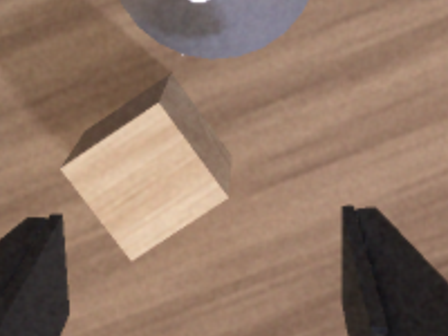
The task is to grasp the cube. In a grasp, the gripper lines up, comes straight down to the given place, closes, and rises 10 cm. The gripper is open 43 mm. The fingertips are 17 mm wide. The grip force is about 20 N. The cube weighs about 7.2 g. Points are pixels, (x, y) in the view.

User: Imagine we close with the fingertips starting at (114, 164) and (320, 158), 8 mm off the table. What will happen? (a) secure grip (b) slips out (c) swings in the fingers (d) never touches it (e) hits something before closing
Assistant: e
